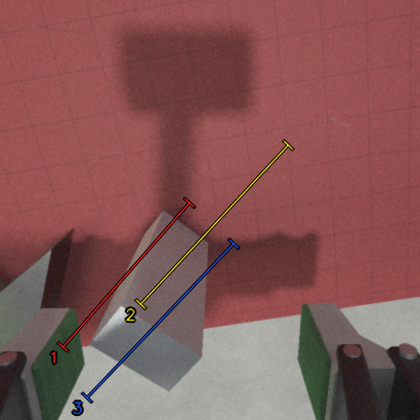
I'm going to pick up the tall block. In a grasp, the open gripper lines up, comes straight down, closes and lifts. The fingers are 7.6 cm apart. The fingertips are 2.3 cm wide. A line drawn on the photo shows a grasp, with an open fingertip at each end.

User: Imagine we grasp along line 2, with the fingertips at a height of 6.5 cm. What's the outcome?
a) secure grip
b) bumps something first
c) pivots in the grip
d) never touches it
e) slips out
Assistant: b
